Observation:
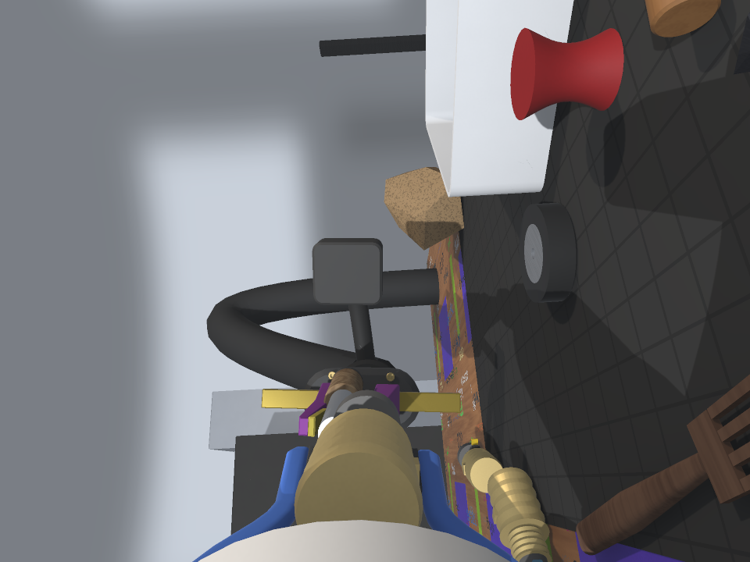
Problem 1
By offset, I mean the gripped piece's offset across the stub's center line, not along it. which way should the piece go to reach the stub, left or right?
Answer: left
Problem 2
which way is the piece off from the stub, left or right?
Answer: right
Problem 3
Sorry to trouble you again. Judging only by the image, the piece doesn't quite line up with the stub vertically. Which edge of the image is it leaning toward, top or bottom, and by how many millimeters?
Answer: Top, 4 mm
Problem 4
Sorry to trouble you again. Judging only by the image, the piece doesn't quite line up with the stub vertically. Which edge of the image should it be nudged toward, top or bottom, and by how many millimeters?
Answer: Bottom, 4 mm
